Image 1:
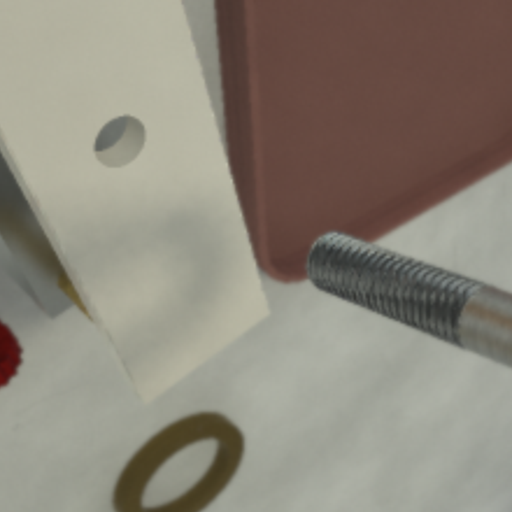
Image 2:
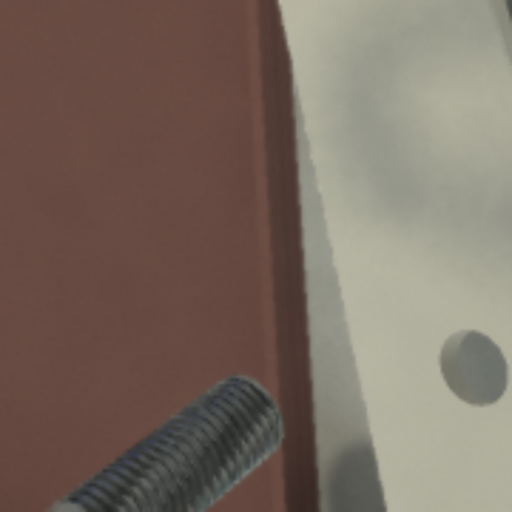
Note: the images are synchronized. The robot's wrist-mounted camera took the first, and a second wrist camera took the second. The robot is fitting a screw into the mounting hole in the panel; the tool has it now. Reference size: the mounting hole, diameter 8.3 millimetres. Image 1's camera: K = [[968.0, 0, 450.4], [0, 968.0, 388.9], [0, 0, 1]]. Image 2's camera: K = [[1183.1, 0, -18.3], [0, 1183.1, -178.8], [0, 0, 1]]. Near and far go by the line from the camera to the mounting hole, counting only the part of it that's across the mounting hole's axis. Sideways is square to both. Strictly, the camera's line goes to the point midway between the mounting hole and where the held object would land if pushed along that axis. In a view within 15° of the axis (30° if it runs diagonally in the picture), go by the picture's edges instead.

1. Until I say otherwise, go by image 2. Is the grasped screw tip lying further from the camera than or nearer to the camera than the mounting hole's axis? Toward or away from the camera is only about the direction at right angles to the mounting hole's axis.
Further
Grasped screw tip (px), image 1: (328,260)
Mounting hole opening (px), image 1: (120,142)
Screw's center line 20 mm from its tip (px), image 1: (441,303)
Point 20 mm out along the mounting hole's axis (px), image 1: (205,216)
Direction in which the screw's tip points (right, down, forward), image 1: [-0.73, -0.33, 0.59]
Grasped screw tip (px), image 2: (250,412)
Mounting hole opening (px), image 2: (473,367)
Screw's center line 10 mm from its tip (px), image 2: (191,459)
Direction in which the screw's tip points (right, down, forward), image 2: [0.71, -0.10, 0.69]
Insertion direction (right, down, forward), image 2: [0.72, 0.24, 0.66]
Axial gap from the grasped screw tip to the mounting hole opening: 39 mm
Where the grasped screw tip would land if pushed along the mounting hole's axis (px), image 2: (430,385)
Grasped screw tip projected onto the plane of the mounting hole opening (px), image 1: (151,113)
